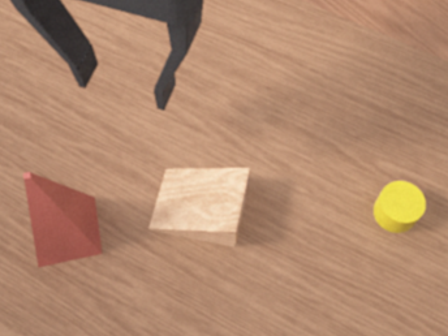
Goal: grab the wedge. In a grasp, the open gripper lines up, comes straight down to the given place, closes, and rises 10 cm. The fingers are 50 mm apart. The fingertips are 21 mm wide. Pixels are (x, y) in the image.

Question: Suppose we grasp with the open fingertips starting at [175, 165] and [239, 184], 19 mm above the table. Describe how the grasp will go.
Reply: A finger hits the wedge on the way in.
